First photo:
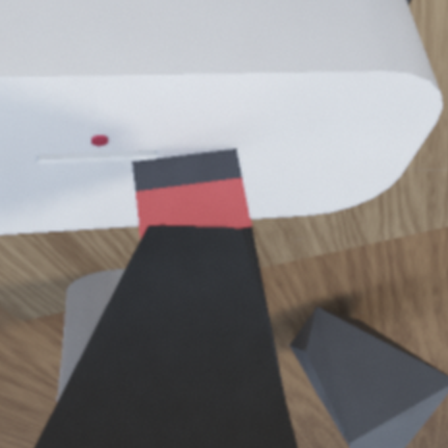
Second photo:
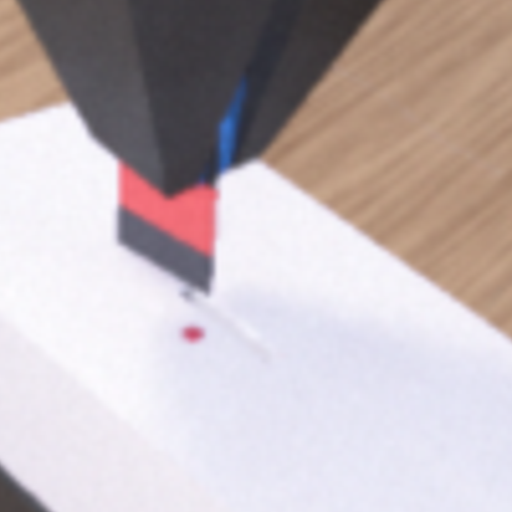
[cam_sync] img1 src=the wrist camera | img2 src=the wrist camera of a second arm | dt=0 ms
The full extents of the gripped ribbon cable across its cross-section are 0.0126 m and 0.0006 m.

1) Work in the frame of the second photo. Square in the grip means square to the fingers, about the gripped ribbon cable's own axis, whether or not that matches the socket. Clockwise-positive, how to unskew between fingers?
-3°
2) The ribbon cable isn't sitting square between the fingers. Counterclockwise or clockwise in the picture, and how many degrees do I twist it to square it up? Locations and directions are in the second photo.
Counterclockwise, 3°
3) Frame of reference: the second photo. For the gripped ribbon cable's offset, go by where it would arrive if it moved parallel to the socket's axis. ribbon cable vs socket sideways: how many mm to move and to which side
5.9 mm, right
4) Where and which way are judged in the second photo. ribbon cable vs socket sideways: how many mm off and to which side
5.9 mm, left
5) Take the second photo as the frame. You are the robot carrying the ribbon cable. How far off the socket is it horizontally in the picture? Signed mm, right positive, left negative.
-5.9 mm
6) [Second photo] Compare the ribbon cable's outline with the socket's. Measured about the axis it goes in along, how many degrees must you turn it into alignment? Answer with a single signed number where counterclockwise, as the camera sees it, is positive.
-6 degrees
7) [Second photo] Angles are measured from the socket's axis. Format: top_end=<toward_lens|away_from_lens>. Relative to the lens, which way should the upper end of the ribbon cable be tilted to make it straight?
top_end=toward_lens
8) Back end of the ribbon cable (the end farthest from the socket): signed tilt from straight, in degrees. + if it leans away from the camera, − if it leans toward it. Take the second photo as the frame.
4°
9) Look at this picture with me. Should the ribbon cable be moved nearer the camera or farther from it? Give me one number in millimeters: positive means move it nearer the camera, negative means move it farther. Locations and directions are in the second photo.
+8.1 mm
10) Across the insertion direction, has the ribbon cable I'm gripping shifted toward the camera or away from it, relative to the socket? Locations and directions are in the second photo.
It has shifted away from the camera.
